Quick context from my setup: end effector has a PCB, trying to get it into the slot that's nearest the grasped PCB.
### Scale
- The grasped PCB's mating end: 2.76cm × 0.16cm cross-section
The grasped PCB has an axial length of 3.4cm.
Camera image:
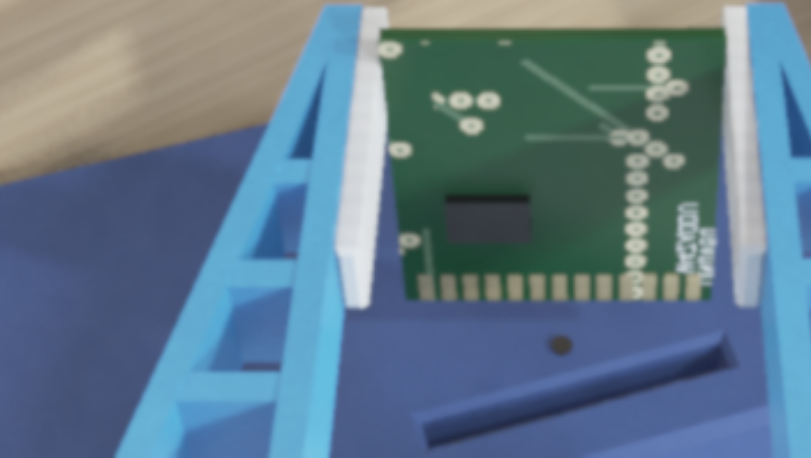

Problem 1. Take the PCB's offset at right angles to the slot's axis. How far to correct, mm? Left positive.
-1.6 mm
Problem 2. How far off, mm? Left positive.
1.6 mm
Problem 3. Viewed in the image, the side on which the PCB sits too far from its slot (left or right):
Left
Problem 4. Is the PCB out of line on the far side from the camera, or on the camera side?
On the far side from the camera, 5.0 mm.
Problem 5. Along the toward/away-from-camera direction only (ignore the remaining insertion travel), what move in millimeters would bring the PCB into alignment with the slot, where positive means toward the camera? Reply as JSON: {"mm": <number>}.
{"mm": 5.0}
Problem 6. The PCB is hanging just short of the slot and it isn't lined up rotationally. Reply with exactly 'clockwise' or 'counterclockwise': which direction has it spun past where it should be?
clockwise
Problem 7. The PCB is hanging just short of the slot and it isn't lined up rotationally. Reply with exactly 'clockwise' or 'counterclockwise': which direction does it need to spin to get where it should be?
counterclockwise
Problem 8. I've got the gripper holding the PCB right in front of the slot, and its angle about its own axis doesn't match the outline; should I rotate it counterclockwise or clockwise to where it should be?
Rotate it 17° counterclockwise.
